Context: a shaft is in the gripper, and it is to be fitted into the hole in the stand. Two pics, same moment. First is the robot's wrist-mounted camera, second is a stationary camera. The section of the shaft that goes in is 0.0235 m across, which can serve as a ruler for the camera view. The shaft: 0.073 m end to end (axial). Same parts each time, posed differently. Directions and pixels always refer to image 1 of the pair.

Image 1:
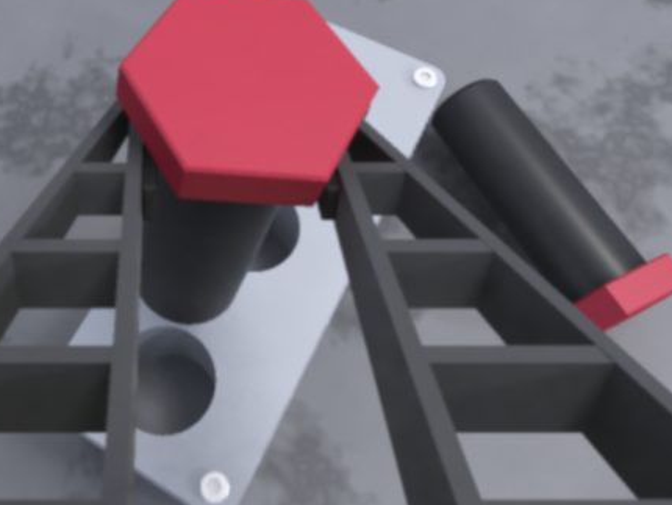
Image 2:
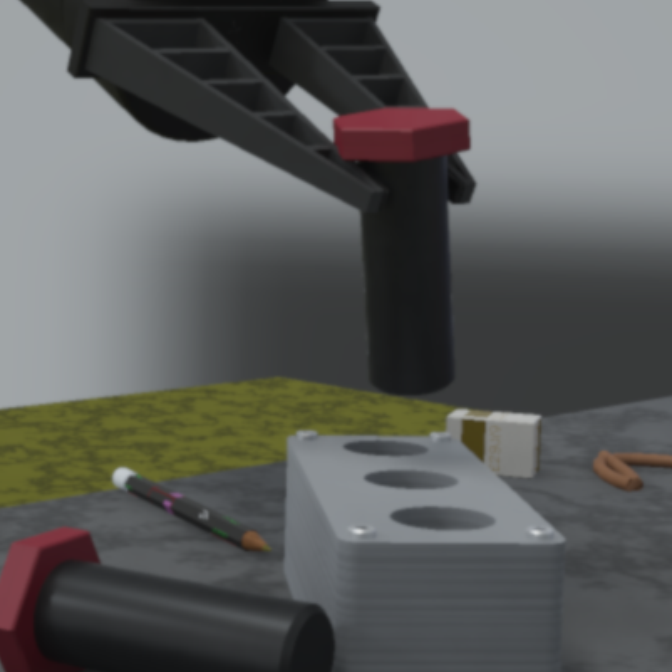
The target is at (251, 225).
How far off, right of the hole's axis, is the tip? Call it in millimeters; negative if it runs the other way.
-16
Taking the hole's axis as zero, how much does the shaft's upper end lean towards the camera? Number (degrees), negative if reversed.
-5
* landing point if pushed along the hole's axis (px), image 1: (189, 302)

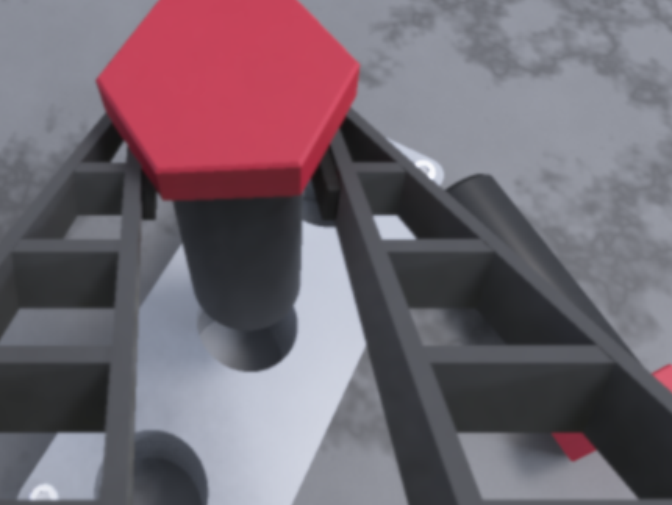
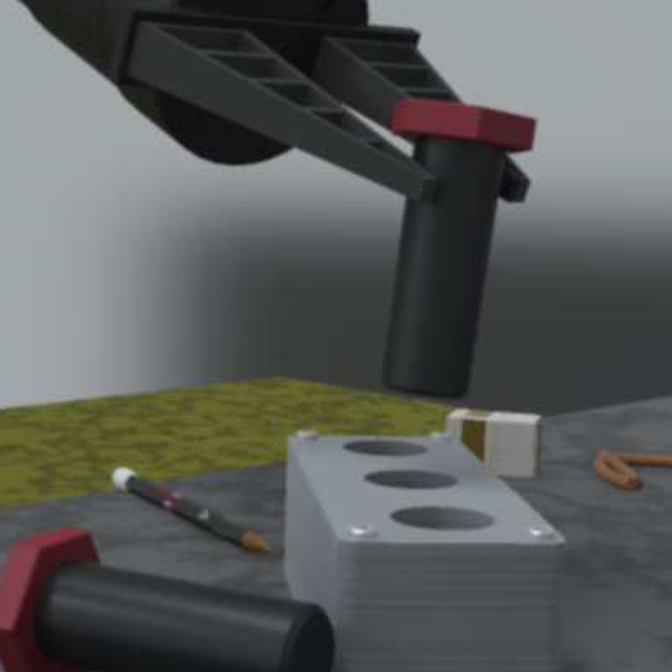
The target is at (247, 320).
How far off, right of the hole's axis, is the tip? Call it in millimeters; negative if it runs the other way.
-2
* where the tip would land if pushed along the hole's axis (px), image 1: (238, 317)

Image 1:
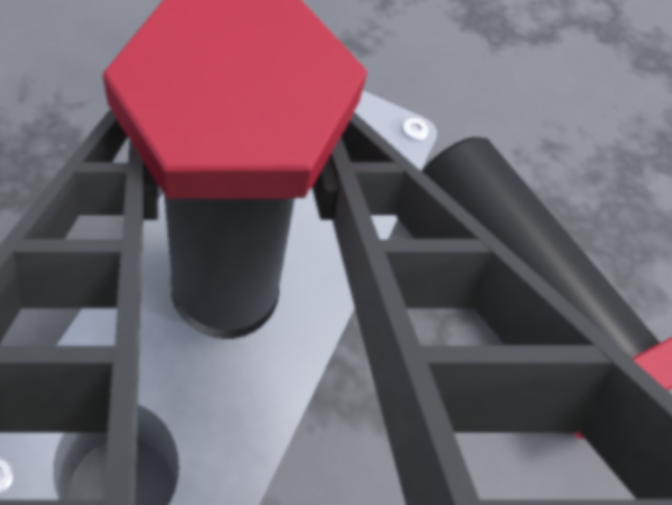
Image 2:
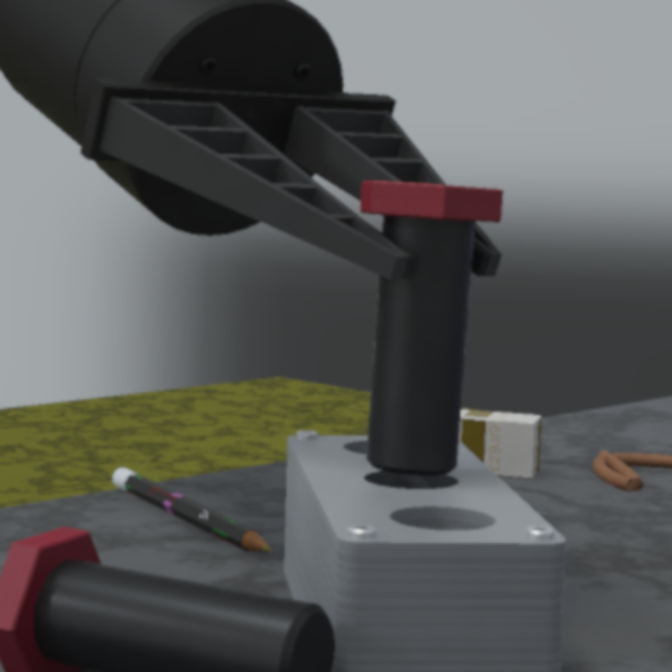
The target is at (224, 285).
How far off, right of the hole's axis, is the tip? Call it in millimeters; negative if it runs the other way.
0
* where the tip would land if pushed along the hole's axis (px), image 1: (224, 285)

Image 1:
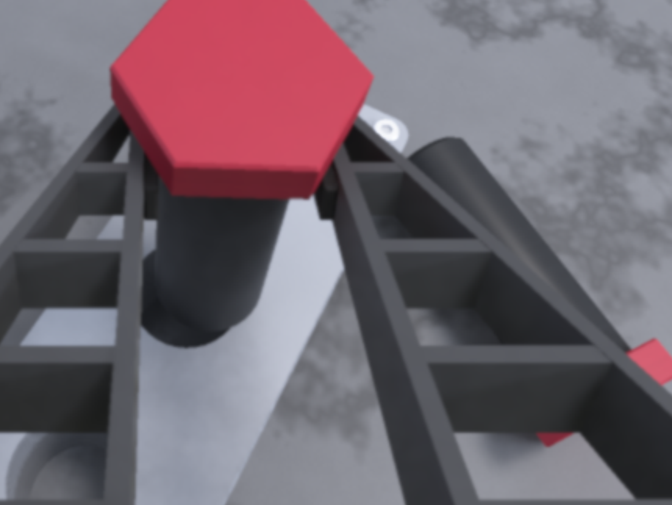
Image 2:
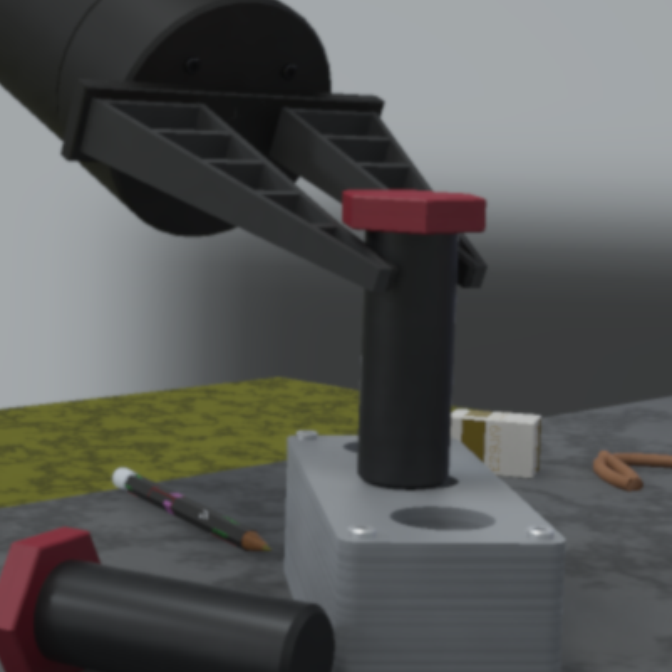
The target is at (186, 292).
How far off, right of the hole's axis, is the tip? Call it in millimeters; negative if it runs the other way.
5
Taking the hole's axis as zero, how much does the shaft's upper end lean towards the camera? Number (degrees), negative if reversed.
-2
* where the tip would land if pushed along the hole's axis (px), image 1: (207, 282)
